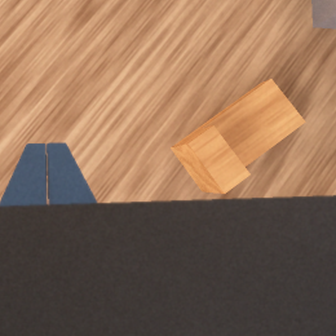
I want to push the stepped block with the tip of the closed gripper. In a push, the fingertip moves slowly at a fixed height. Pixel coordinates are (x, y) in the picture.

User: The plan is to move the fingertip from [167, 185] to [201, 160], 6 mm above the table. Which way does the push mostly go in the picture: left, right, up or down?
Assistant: right

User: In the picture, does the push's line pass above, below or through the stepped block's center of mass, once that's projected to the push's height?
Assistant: Through it

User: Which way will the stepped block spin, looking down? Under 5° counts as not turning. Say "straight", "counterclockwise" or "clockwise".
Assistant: straight
